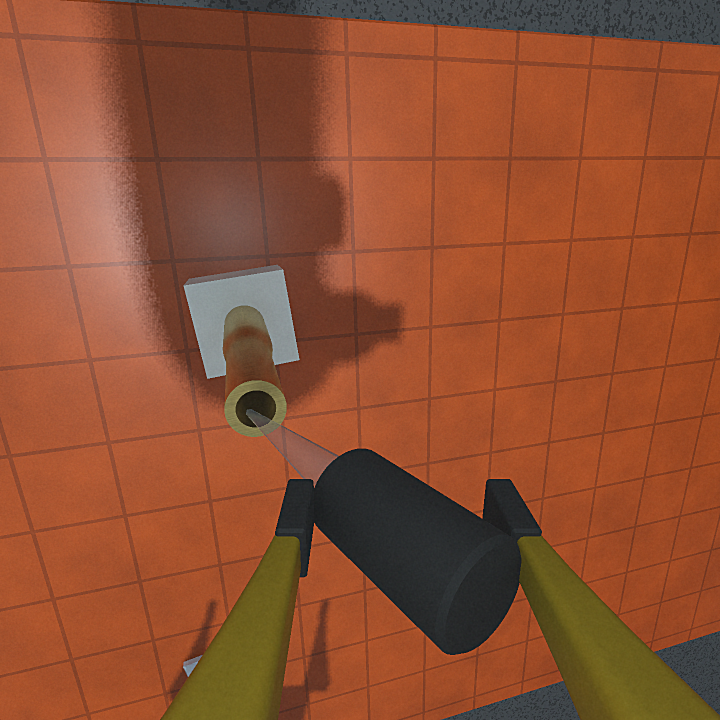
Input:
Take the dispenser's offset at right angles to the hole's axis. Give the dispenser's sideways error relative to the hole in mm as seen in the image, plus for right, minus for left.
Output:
-2.1 mm
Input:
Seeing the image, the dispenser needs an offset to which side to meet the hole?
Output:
The right
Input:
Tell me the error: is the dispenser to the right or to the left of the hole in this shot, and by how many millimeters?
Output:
To the left, 2.1 millimeters
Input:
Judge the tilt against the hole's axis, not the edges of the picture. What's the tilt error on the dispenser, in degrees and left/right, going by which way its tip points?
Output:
21° left
